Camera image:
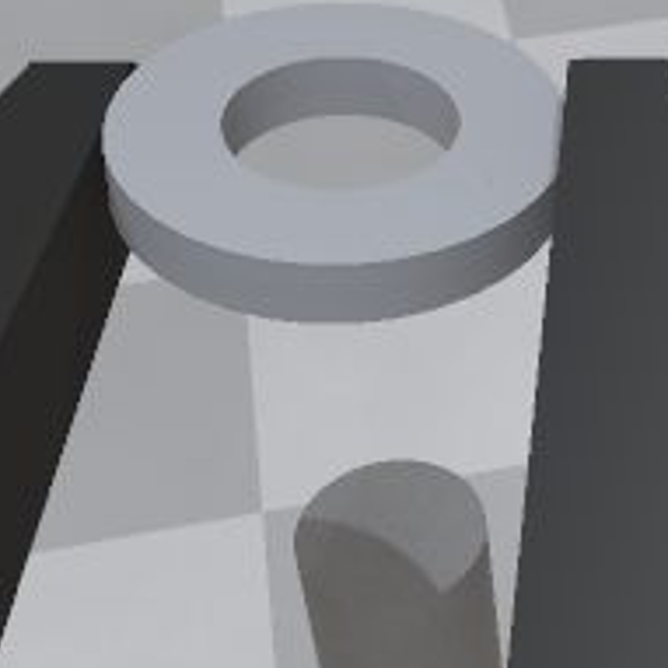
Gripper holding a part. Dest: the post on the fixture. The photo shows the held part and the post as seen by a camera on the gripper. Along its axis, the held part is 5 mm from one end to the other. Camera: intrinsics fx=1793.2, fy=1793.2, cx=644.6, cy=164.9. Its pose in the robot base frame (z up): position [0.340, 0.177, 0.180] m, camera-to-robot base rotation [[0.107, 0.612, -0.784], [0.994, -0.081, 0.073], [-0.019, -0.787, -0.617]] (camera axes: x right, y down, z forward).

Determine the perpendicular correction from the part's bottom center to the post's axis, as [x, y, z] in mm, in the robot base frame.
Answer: [9.6, 0.6, 0.0]

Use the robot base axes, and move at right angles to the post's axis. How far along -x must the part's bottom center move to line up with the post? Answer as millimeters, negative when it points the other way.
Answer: -10

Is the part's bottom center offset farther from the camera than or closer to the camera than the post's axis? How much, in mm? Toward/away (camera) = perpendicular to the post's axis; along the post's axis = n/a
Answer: 10 mm farther

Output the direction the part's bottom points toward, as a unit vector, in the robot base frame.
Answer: [0.03, -0.10, -0.99]

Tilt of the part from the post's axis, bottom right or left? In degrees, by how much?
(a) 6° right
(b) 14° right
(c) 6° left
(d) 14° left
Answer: c
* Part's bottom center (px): (342, 179)
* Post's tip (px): (390, 531)
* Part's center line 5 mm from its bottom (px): (341, 123)
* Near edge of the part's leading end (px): (366, 325)
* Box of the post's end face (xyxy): [293, 460, 486, 608]
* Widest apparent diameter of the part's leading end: 454 px
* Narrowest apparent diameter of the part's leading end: 267 px
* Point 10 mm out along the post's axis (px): (376, 443)
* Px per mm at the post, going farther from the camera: 9.8
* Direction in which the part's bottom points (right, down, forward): [-0.08, 0.81, 0.58]

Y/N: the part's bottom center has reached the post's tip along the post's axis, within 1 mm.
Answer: No
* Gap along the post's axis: 28 mm
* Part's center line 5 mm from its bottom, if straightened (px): (334, 124)
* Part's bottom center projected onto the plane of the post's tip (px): (384, 442)
